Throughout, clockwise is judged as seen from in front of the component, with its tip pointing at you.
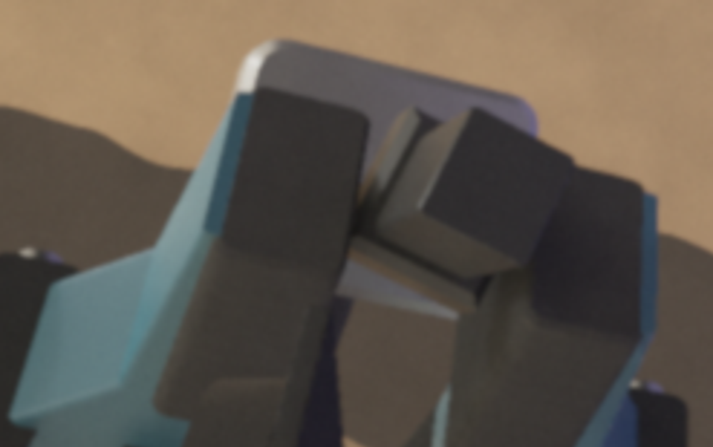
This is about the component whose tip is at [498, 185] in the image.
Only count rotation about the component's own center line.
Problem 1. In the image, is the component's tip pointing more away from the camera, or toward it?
Toward

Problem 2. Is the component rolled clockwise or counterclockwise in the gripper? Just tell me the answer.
Clockwise
